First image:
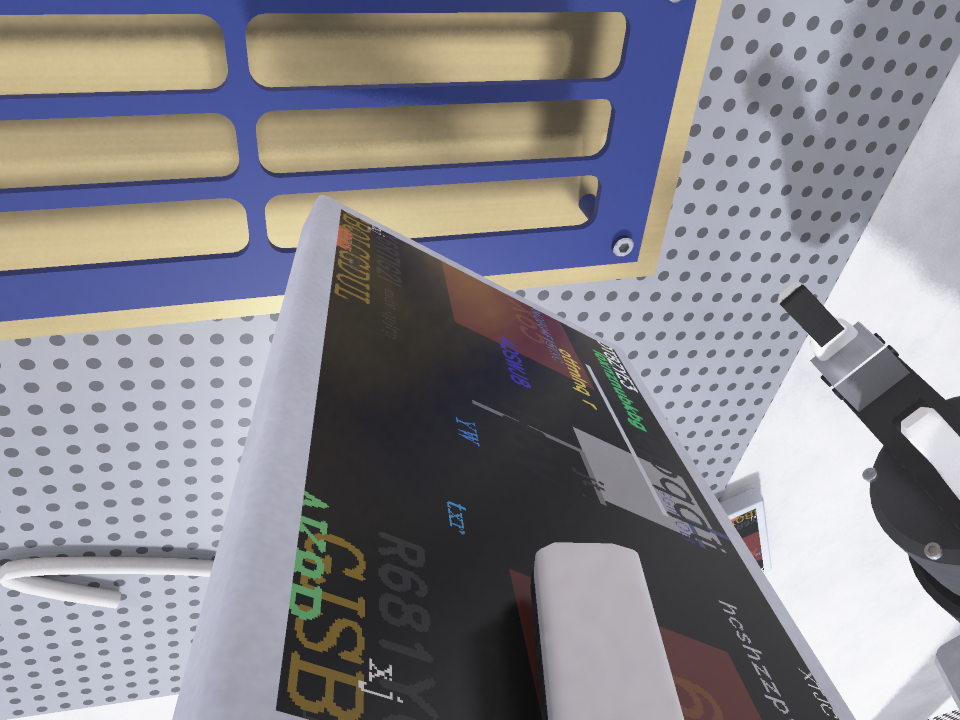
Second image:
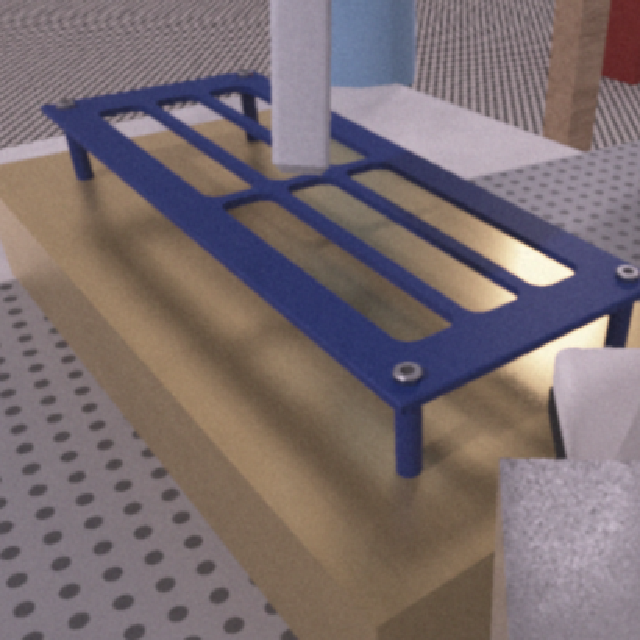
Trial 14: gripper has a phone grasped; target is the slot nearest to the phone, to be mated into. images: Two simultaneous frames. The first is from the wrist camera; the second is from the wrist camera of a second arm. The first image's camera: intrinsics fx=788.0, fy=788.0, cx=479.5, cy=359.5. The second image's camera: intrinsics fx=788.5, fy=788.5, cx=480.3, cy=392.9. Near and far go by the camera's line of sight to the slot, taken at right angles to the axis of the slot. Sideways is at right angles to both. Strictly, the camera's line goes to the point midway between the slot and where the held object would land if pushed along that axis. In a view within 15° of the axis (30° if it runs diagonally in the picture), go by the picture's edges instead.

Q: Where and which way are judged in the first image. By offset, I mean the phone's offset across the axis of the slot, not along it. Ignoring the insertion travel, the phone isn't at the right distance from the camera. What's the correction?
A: Bring it closer to the camera.
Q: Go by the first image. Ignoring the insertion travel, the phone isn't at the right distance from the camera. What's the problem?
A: It's too far from the camera.
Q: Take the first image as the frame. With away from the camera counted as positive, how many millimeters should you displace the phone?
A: -4 mm
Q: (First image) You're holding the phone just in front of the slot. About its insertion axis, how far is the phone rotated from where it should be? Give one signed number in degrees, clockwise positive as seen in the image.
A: +29°
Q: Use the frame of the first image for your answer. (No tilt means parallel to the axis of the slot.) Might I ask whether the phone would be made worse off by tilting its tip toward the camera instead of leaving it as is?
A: No
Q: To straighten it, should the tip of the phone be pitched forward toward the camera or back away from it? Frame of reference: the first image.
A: The tip should be pitched forward toward the camera.
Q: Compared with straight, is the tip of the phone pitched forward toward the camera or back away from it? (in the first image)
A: The tip is pitched back away from the camera.
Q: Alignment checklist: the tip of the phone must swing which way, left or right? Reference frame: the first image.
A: left
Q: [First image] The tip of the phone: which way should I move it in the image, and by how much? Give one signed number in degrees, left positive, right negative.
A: 4°
